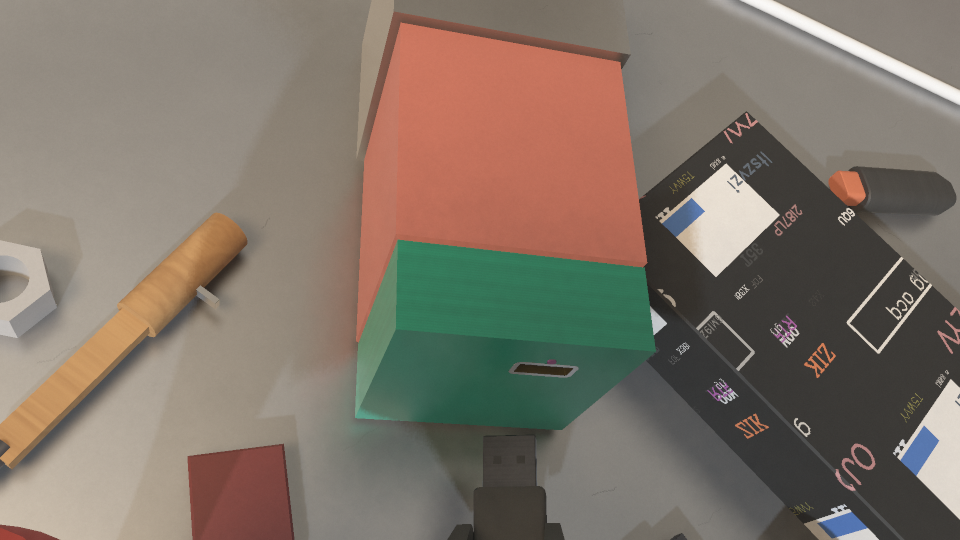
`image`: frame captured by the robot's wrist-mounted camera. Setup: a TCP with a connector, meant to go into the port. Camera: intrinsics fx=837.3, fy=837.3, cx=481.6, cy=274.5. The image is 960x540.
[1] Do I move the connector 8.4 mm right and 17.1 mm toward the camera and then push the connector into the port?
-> No. Tilt the connector's back end 2.1 deg right, pivoting on its tip. Turn it 22.5 deg clockwise, as seen from its back end. Then make that move, and slide it straight in.
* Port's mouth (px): (543, 369)
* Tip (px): (509, 437)
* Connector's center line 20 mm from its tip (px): (510, 526)
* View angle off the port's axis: 69.1 deg
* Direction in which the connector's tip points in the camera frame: [0.01, -0.90, 0.44]
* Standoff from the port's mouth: 9.7 mm
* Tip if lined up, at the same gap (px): (546, 412)
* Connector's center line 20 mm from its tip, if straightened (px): (513, 526)
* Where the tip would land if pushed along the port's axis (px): (508, 397)
